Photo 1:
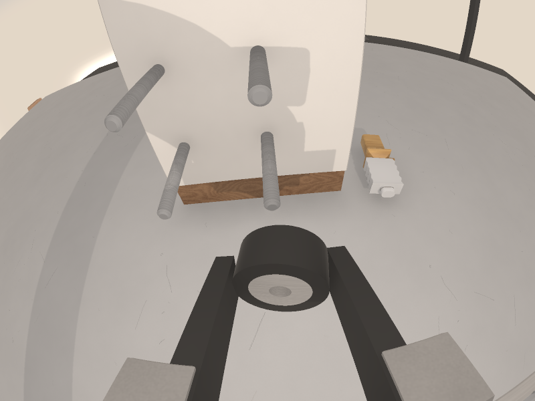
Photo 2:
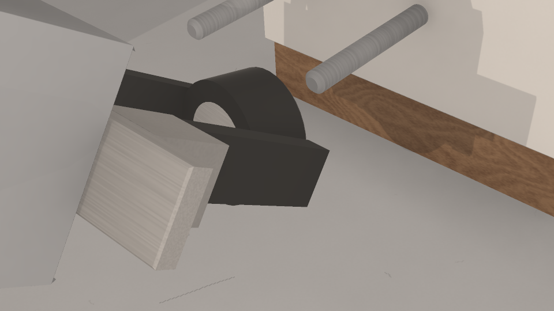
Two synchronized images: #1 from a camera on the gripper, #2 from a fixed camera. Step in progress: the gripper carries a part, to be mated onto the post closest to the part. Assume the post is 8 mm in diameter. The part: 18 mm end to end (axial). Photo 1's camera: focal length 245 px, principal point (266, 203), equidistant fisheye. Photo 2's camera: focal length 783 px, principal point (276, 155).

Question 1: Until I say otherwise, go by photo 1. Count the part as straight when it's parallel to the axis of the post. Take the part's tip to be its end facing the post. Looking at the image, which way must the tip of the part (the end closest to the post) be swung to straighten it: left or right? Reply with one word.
left
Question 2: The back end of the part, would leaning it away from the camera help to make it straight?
Yes
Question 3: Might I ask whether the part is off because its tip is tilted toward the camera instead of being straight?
No
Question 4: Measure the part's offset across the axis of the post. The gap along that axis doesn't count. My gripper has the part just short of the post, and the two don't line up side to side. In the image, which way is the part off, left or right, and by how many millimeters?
Right, 3.4 mm
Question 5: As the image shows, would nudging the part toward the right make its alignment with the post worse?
Yes
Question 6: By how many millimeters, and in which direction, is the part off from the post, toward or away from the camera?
1.5 mm away from the camera
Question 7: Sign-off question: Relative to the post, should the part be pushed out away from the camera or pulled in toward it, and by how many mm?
In toward the camera, 1.5 mm
